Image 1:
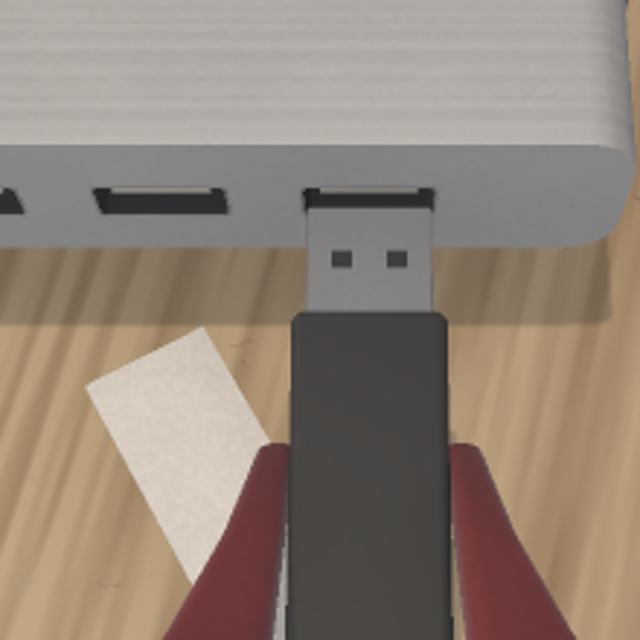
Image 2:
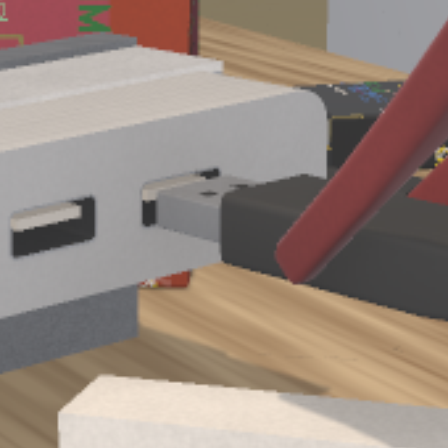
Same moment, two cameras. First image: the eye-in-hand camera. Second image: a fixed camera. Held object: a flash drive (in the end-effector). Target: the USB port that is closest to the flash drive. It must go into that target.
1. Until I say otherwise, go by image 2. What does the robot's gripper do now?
It's lined up and straight, so slide it straight in.
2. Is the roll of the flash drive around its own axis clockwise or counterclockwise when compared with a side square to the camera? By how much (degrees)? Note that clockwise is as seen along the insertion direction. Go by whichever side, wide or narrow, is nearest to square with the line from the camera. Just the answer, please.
20° counterclockwise
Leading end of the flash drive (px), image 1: (369, 217)
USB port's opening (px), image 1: (368, 201)
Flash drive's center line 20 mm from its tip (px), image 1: (369, 407)
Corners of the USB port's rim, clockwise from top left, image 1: (302, 187), (434, 187), (432, 214), (304, 214)
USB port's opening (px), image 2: (181, 197)
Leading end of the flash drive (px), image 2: (191, 200)
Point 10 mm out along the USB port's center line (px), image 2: (239, 211)
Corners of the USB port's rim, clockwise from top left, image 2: (142, 185), (219, 167), (219, 209), (142, 227)
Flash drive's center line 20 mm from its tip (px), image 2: (311, 229)
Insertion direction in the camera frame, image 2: [-0.60, -0.24, 0.77]
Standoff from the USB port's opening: 2 mm
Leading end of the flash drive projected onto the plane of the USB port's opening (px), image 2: (181, 198)
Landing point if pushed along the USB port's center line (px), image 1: (369, 201)
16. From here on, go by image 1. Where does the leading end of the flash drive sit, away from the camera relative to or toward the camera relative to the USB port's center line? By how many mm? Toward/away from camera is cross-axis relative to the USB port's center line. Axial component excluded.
0 mm
